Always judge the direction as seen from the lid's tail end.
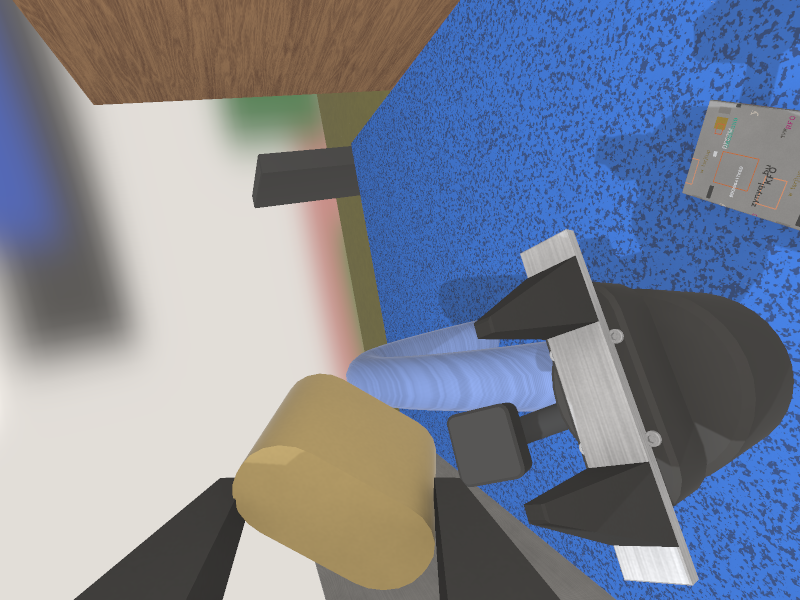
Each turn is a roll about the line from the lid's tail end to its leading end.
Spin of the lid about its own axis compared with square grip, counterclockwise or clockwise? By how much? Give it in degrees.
31° clockwise
